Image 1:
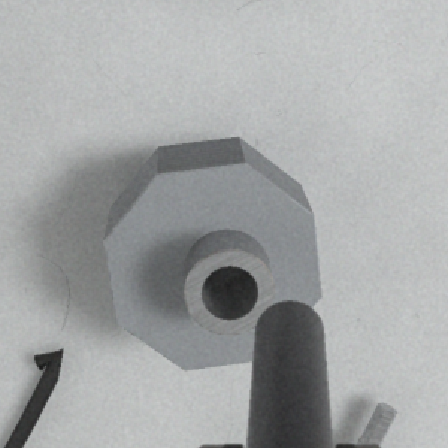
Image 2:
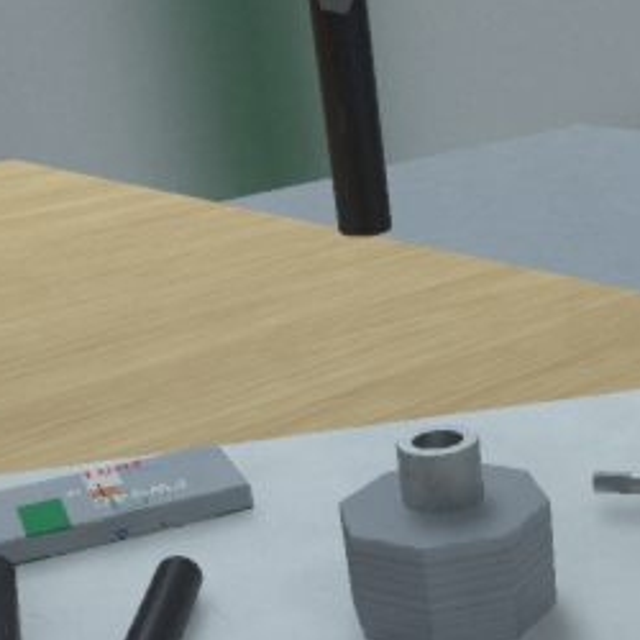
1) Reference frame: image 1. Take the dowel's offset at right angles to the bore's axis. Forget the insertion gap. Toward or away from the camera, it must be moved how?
Away from the camera

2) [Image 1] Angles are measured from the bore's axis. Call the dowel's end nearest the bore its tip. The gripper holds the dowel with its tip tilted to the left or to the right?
The tip is tilted to the right.

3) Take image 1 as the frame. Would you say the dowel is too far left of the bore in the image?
No

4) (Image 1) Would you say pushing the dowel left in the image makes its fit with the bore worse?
No
